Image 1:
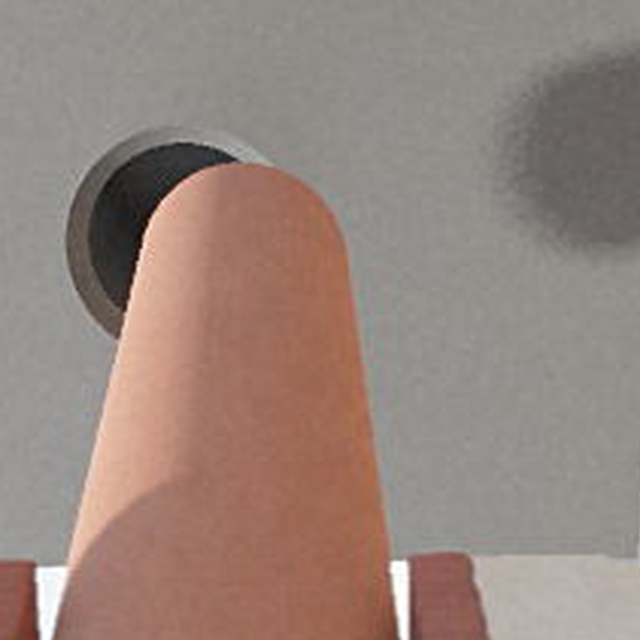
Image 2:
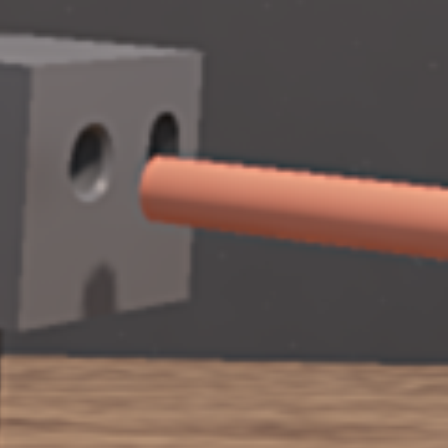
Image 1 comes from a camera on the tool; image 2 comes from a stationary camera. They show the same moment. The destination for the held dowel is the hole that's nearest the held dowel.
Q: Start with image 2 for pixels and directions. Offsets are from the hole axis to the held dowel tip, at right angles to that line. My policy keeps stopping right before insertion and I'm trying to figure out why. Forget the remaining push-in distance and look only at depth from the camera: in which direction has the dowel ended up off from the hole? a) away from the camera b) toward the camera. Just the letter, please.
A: a

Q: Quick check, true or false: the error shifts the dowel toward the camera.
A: False

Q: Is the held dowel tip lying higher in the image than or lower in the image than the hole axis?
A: Lower

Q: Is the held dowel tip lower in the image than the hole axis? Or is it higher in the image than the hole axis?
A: Lower

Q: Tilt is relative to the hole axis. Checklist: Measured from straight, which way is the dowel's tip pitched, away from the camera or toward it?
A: The tip is pitched 3° toward the camera.
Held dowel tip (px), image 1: (244, 267)
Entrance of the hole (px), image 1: (185, 246)
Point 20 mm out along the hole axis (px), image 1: (175, 330)
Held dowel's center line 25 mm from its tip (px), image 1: (240, 369)
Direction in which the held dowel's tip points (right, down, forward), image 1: [-0.03, -0.42, 0.91]
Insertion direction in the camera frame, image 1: [-0.03, -0.46, 0.89]
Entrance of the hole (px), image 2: (91, 162)
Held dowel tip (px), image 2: (155, 189)
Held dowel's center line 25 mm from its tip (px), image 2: (269, 203)
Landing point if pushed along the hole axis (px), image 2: (96, 182)
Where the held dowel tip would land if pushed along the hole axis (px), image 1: (246, 214)
